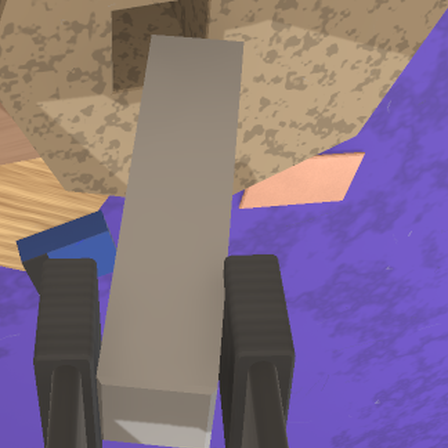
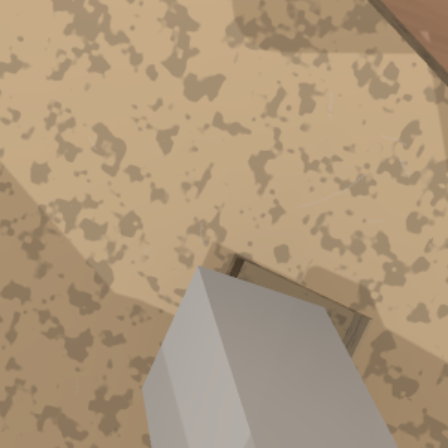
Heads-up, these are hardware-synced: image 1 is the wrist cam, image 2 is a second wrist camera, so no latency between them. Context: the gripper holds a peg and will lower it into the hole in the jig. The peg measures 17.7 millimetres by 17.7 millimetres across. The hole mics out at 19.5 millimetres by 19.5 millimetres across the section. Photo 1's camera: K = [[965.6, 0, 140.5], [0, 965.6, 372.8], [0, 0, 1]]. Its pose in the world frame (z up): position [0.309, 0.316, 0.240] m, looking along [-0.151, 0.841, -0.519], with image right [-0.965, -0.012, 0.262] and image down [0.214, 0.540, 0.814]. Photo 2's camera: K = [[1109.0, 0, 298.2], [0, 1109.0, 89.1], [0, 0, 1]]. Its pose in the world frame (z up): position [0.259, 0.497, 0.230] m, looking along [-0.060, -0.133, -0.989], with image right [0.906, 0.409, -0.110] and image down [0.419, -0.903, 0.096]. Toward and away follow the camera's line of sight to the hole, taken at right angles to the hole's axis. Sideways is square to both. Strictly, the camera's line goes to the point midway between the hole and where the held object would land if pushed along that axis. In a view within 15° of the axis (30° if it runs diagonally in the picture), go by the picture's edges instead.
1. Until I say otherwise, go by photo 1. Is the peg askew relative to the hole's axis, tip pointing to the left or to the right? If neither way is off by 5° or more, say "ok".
right

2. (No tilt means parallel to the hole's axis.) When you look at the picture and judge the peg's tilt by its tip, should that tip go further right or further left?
The tip should go further left.

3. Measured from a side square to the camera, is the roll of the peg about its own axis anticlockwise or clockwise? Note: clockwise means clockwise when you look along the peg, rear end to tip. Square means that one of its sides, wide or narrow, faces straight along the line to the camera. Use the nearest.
anticlockwise

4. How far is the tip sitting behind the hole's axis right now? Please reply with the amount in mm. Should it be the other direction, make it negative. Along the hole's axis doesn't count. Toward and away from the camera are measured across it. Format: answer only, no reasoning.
3.4

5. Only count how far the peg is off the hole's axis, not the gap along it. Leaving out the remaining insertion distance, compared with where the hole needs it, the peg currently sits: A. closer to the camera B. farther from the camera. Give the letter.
B

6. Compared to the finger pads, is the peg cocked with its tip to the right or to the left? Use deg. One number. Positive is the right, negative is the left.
6.9

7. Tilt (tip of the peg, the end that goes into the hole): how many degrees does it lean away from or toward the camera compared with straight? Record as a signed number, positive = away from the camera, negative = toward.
9.6°

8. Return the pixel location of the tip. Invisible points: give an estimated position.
[195, 73]

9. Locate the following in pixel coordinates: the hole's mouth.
[159, 46]

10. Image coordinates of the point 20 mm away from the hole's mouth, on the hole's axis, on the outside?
[188, 113]

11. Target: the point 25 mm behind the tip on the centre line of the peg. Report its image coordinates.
[185, 160]

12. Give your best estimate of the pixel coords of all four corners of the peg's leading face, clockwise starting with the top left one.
[156, 35], [239, 42], [232, 108], [154, 102]

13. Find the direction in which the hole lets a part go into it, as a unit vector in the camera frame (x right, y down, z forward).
[-0.26, -0.81, 0.52]

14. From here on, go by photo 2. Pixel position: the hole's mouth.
[272, 353]

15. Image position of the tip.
[232, 344]

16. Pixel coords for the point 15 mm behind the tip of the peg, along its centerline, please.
[253, 407]

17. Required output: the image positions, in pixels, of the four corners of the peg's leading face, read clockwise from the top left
[200, 270], [314, 307], [263, 414], [149, 380]

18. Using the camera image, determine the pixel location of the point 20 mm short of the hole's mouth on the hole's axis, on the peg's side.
[250, 409]

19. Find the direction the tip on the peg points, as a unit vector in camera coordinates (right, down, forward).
[-0.22, -0.27, 0.94]

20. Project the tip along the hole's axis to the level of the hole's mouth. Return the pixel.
[242, 325]

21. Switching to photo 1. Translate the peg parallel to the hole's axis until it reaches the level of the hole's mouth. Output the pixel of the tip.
[184, 48]

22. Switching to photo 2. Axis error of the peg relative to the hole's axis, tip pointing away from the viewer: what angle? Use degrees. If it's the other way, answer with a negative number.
-1.7

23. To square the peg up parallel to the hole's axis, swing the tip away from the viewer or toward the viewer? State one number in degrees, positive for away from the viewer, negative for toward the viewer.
1.7
